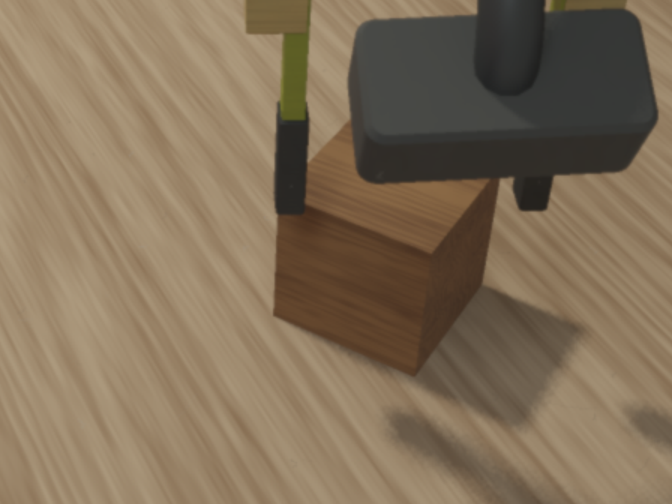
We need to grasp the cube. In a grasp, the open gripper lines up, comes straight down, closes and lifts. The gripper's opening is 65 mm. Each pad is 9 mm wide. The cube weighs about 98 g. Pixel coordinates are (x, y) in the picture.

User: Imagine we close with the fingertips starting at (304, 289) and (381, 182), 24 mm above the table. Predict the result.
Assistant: It's held firmly, and lifts cleanly.
